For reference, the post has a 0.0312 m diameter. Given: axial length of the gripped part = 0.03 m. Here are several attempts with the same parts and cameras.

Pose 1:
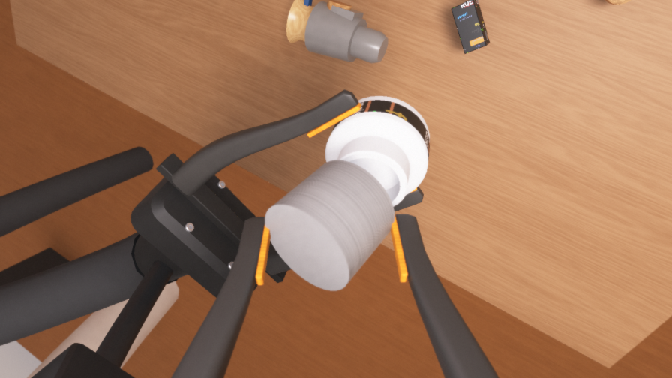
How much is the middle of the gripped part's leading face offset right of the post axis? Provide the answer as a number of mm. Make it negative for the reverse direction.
-3.9
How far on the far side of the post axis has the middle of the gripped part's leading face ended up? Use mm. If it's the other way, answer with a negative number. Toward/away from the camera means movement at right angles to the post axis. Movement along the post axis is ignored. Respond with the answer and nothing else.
+2.3
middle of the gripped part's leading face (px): [353, 200]
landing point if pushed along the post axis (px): [358, 185]

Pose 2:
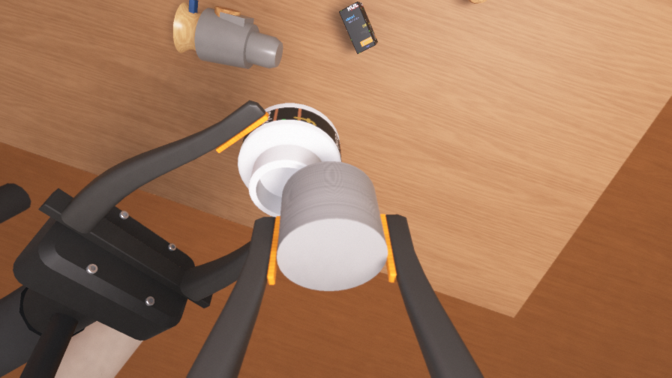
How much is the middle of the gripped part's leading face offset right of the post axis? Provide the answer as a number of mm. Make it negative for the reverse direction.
+16.6
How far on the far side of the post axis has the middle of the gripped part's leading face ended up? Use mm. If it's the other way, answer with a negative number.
-1.5
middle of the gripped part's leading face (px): [328, 198]
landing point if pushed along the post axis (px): [328, 191]

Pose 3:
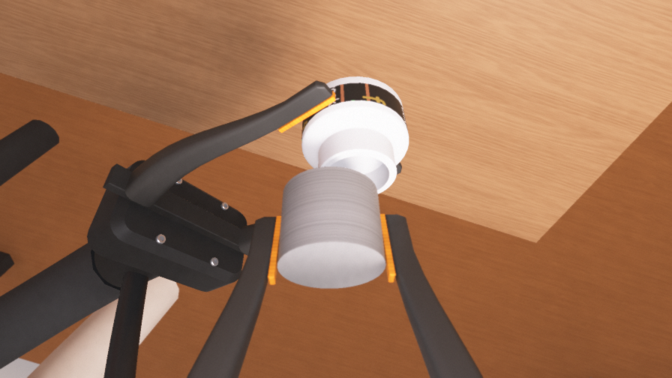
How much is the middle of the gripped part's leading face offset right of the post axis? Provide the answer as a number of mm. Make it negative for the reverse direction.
-11.0
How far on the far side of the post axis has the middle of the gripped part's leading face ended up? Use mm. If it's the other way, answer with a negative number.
+2.0
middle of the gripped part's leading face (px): [330, 196]
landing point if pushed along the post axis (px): [330, 181]

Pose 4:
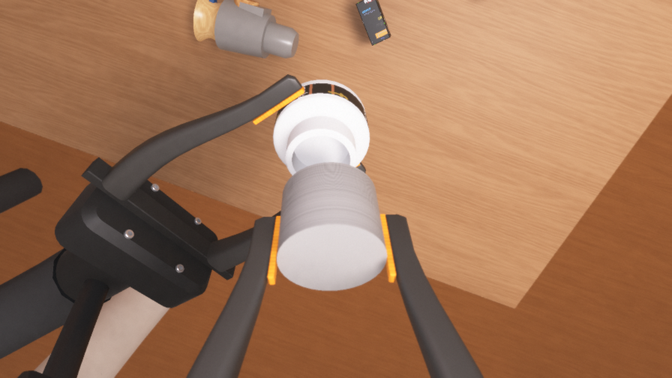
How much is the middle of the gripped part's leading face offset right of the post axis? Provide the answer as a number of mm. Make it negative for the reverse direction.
+3.4
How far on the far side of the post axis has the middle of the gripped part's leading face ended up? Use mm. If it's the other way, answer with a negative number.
+2.6
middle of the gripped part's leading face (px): [329, 197]
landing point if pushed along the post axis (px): [328, 165]

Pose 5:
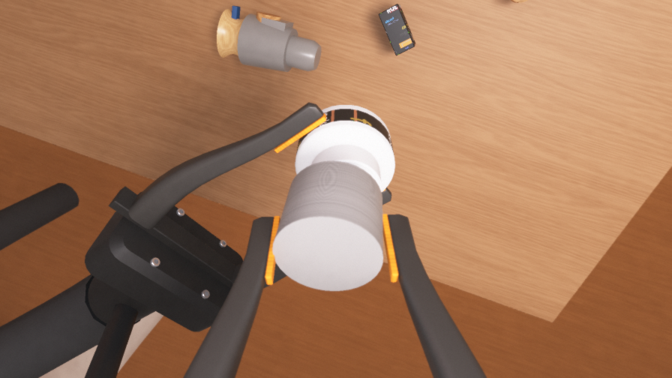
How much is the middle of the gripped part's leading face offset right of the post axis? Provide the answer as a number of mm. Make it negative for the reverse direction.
-3.7
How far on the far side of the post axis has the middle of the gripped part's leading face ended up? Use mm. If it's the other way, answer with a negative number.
-3.2
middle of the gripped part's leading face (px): [335, 198]
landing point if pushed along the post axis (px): [335, 184]
